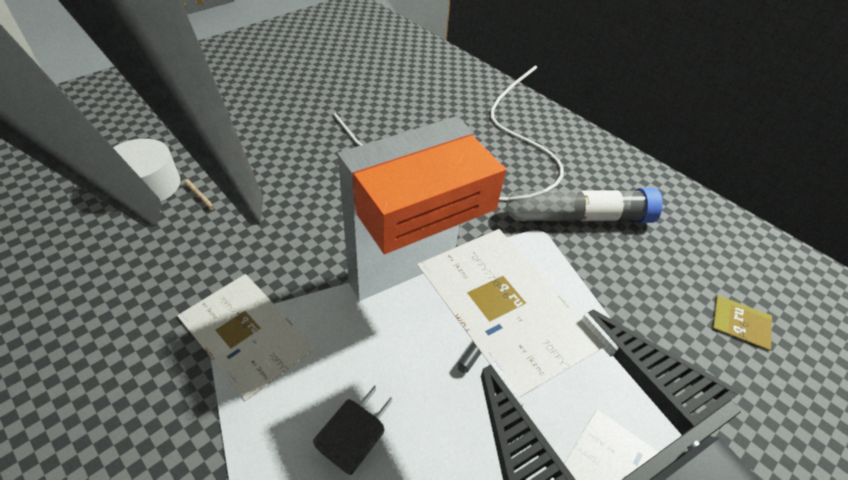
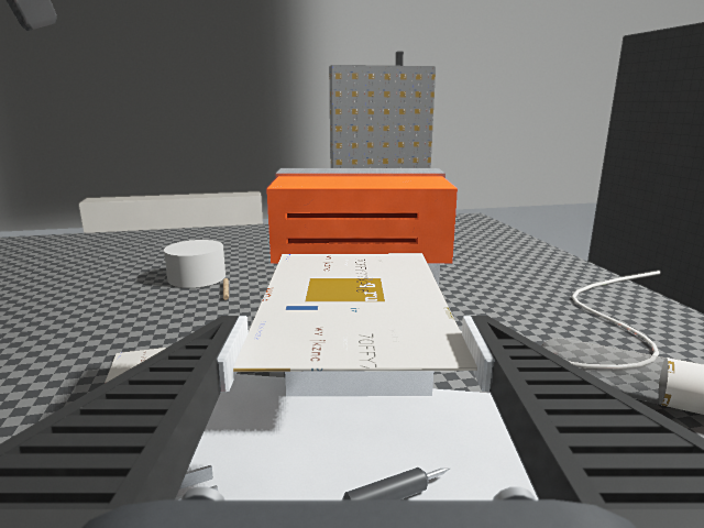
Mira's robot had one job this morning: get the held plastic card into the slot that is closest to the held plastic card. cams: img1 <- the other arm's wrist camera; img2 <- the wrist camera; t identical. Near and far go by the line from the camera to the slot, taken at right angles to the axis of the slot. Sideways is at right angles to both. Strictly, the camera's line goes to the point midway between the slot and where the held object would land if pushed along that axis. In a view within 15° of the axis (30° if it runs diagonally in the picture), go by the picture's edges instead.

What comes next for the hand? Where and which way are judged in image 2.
It's lined up and straight, so slide it straight in.
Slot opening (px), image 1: (438, 221)
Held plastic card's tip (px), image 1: (459, 246)
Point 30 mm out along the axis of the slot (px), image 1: (467, 257)
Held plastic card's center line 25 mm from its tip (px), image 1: (485, 278)
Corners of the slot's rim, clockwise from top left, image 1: (397, 236), (477, 205), (477, 207), (397, 239)
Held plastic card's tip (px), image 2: (352, 254)
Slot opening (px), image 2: (352, 240)
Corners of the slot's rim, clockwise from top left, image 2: (288, 238), (415, 238), (415, 243), (288, 243)
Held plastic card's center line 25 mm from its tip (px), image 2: (353, 276)
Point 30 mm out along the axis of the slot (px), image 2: (352, 262)
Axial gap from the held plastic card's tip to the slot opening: 21.8 mm
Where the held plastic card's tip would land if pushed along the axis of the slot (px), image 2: (352, 239)
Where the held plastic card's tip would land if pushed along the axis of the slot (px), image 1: (438, 221)
